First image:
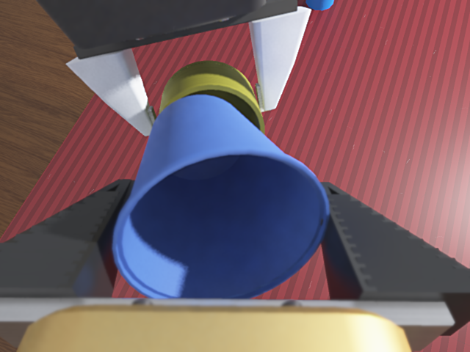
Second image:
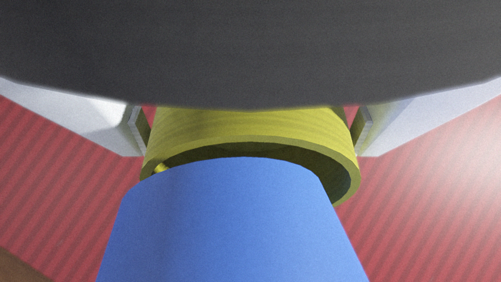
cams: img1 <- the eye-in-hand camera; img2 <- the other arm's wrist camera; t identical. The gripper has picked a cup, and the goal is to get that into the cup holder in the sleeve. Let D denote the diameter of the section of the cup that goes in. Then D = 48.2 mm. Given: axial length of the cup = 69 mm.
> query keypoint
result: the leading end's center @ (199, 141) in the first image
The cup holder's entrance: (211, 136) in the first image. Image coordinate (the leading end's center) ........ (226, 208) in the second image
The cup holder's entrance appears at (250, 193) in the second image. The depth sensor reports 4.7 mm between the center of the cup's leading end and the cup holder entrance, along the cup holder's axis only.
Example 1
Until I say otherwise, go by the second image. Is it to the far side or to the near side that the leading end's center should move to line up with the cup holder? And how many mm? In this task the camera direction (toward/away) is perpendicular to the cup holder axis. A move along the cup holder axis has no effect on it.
Far side, 1.2 mm

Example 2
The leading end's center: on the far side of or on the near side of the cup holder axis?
Near side

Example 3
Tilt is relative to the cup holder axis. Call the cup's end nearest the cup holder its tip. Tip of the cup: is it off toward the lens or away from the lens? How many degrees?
Away from the lens, 2.9°

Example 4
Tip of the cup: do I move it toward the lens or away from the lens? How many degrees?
Toward the lens, 2.9°
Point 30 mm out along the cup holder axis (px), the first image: (214, 172)
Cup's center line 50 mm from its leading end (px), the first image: (217, 205)
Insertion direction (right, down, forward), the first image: [-0.11, -0.63, 0.77]
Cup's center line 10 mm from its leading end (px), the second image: (229, 250)
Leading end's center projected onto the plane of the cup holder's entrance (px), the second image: (227, 191)
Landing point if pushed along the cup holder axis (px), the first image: (199, 136)

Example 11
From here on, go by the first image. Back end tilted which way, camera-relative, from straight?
Toward the camera.

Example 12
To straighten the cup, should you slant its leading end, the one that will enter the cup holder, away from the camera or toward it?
toward
